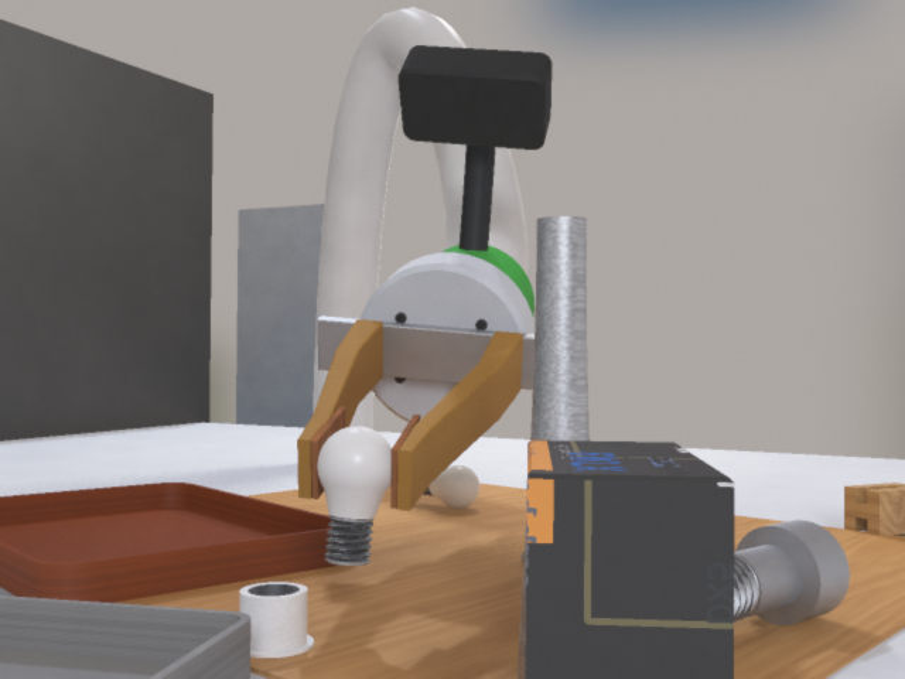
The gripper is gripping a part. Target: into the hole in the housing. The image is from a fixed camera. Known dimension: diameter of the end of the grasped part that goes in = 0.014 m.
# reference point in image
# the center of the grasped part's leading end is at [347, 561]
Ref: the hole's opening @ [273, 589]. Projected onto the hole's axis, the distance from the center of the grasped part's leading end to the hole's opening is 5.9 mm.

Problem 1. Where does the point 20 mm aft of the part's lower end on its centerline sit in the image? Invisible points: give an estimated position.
[353, 495]
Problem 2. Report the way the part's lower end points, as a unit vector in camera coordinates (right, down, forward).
[-0.09, 1.00, -0.03]
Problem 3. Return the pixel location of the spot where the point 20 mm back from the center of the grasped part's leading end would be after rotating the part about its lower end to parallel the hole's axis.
[348, 495]
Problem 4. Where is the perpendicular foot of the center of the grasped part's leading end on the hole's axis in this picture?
[274, 569]
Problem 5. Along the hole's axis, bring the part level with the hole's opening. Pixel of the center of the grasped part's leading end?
[347, 581]
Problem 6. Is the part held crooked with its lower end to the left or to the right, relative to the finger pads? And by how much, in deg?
0°
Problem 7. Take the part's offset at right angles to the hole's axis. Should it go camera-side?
Yes.
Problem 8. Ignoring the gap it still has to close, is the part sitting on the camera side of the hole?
No
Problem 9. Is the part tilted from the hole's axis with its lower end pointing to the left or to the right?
left
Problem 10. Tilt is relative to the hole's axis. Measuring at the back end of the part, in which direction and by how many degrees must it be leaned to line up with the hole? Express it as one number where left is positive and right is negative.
+5°
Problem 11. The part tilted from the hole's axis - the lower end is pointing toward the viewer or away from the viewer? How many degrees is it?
1° toward
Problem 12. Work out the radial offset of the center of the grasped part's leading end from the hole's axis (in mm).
23.1
